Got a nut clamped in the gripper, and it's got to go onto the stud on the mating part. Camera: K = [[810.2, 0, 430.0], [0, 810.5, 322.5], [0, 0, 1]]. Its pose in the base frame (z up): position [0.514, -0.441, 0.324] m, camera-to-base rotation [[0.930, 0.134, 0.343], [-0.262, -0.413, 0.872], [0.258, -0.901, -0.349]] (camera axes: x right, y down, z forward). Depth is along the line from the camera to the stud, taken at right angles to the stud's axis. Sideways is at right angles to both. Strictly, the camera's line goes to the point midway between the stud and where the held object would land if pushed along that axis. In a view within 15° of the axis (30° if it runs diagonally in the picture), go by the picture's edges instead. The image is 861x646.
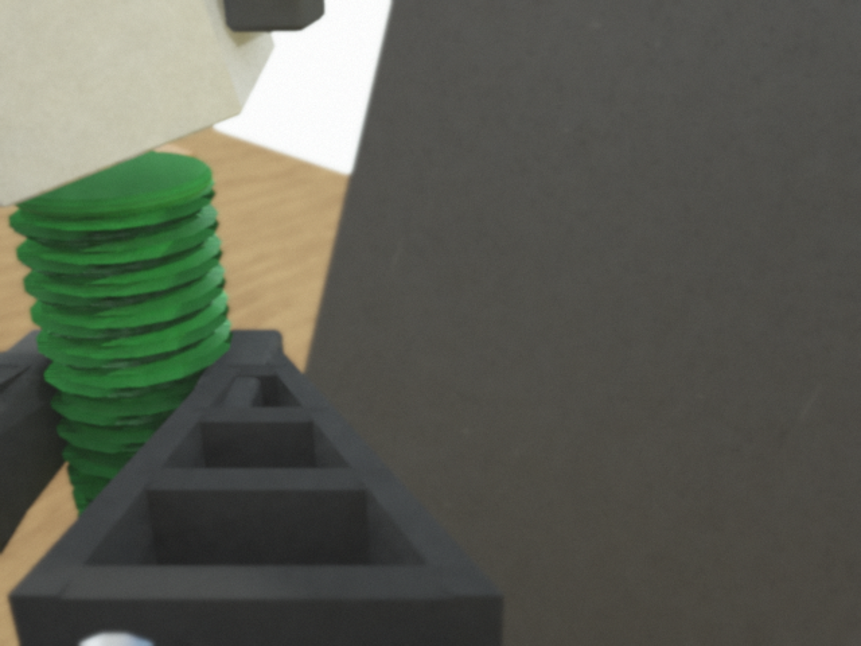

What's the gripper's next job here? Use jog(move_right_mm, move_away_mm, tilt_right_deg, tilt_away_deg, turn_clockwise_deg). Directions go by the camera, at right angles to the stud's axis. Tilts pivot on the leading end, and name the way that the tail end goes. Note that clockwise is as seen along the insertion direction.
jog(0.8, 4.1, 15, 3, 0)
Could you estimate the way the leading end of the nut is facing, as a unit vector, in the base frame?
[0.50, 0.09, -0.86]
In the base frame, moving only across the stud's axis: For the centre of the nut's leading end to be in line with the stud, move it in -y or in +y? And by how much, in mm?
4.2 mm +y
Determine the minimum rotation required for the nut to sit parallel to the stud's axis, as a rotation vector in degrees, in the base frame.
[-5, 14, -1]
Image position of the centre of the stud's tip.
x=110, y=172
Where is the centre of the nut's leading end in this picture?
x=92, y=118
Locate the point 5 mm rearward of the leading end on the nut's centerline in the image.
x=66, y=63
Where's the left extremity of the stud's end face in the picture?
x=8, y=182
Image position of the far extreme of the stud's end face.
x=106, y=152
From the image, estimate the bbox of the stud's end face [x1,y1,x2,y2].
[8, 150, 205, 199]
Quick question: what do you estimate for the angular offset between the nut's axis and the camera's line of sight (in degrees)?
77
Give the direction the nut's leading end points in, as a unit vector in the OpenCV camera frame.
[0.22, 0.81, 0.55]
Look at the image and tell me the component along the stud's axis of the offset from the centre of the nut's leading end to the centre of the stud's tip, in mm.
6.0
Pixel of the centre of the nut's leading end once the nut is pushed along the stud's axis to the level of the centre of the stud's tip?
x=103, y=184
